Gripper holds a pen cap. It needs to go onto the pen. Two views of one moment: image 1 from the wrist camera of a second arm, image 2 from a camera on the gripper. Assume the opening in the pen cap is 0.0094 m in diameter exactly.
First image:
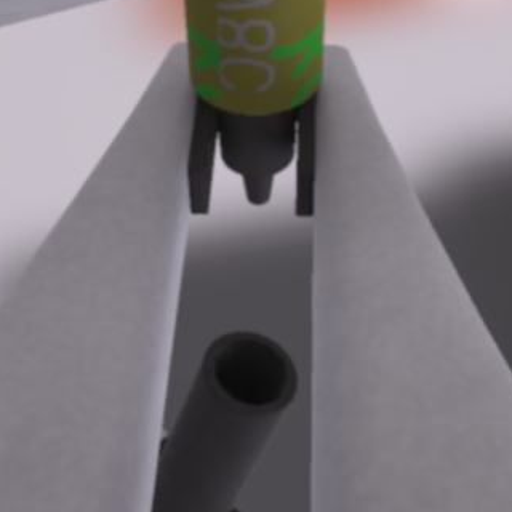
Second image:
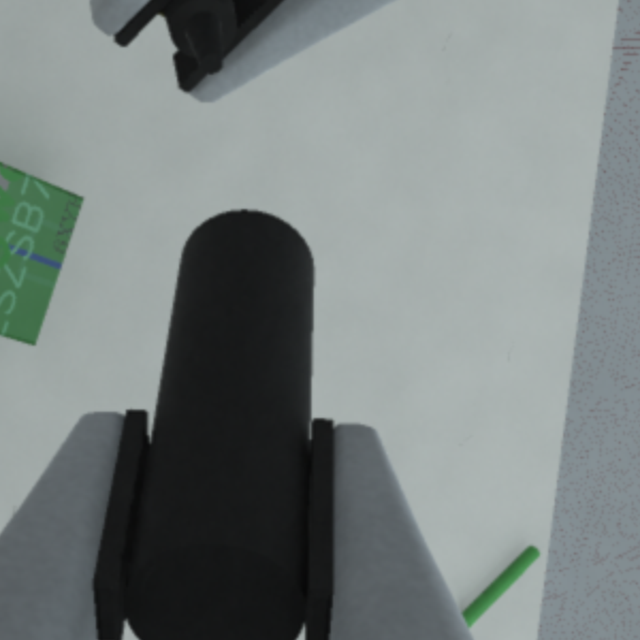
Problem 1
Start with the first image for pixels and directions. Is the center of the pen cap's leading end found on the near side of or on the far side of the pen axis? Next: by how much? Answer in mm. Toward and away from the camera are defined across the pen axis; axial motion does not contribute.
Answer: far side, 0.6 mm

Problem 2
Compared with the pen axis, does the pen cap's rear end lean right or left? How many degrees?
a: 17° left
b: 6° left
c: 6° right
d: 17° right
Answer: a
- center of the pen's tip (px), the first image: [258, 196]
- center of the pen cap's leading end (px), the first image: [251, 371]
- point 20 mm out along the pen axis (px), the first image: [260, 318]
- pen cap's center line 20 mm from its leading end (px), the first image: [209, 455]
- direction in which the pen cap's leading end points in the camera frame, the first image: [0.32, -0.73, -0.61]
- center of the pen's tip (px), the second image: [211, 64]
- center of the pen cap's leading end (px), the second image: [247, 267]
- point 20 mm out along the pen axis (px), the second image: [241, 190]
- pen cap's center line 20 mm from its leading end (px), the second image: [235, 399]
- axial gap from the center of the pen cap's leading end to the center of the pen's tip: 31.1 mm
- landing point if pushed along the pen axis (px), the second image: [200, 60]
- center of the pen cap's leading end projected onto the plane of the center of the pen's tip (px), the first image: [246, 192]
